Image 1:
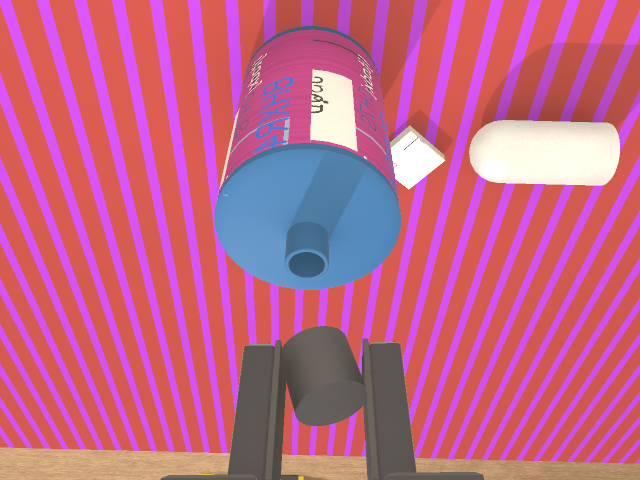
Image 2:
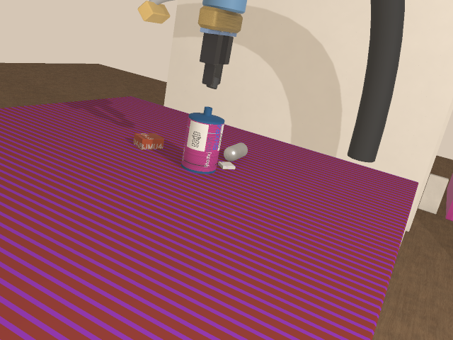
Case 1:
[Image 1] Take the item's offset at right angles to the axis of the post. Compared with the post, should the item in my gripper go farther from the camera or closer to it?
It should go farther from the camera.
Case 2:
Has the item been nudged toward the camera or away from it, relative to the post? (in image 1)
Toward it
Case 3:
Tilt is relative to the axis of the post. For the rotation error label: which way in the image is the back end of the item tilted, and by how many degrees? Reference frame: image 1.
Right, 16°
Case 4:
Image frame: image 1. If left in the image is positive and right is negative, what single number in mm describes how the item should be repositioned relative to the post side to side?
+2 mm
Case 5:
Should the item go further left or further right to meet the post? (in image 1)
left
